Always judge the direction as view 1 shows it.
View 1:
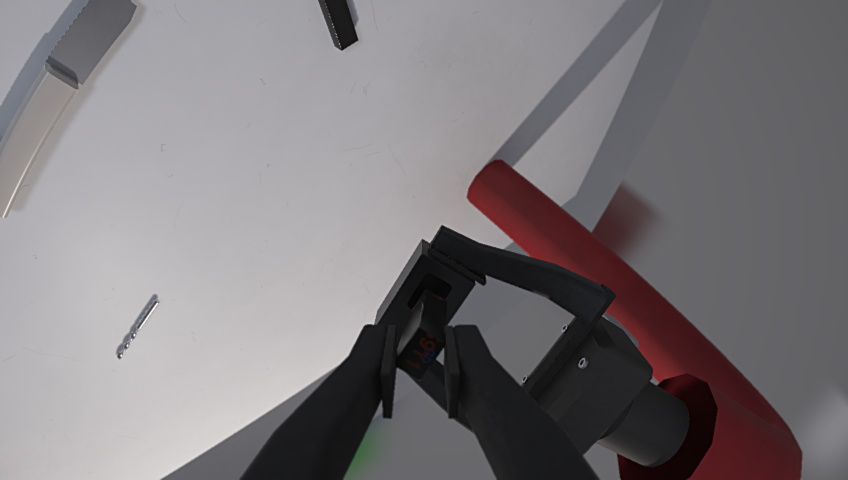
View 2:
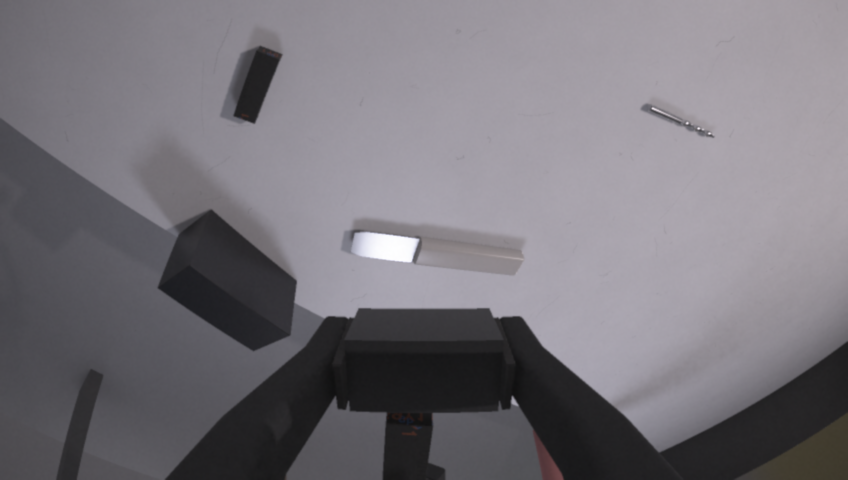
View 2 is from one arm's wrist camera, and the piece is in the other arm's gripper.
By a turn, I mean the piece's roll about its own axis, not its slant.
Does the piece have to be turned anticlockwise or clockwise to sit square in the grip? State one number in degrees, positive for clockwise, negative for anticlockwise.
-32
